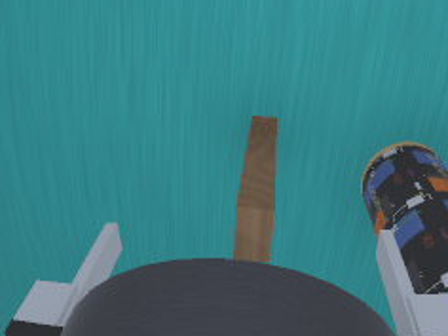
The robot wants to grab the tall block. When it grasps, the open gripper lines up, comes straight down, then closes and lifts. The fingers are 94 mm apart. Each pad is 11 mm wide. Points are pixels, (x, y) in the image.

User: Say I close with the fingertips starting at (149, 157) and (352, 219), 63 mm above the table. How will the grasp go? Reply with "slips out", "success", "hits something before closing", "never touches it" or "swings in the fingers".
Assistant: success
